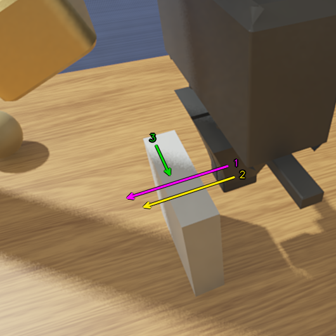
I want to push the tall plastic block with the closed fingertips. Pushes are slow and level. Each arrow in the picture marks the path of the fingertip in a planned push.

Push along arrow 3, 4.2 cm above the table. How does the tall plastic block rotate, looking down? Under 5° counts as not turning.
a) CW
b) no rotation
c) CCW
b
